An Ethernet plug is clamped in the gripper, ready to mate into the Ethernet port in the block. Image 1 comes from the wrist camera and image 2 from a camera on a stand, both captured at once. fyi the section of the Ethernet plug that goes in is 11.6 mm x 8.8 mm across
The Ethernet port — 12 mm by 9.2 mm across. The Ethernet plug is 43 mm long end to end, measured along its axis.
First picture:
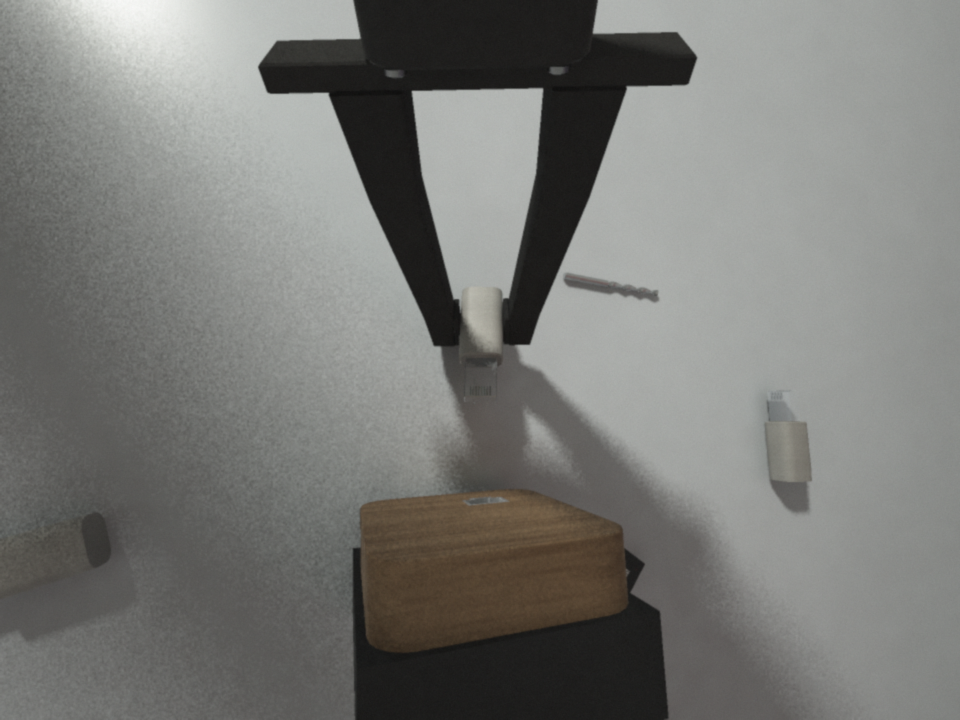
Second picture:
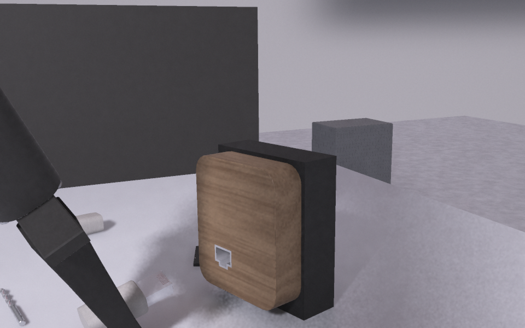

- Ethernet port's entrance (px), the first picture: (485, 501)
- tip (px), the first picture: (480, 399)
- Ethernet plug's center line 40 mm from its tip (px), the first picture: (482, 302)
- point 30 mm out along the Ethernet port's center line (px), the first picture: (482, 412)
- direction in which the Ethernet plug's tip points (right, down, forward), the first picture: [-0.02, 0.92, -0.39]
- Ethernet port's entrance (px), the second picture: (223, 255)
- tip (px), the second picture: (167, 281)
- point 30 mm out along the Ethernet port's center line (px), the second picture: (175, 271)
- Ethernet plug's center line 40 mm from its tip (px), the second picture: (91, 321)
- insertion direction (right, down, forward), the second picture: [0.74, -0.15, 0.65]
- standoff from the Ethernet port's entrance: 34.5 mm
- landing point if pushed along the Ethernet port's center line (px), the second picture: (222, 263)
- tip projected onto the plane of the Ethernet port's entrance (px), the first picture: (483, 498)
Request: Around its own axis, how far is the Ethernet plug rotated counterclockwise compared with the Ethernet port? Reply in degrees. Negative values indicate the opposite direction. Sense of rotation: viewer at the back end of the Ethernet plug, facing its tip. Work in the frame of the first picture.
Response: -17
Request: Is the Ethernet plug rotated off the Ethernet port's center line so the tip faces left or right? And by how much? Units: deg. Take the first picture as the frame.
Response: left, 3°
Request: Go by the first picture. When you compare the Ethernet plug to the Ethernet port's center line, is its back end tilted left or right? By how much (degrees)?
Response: right, 3°
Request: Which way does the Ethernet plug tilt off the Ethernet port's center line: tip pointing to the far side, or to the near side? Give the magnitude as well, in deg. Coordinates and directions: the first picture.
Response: near side, 16°
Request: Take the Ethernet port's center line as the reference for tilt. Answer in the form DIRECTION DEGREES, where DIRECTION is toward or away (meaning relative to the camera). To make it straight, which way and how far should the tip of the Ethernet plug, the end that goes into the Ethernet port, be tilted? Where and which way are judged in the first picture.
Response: away 16
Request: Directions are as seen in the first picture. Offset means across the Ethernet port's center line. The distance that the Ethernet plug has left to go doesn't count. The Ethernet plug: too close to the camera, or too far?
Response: Too far
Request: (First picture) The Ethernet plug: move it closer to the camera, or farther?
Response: Closer
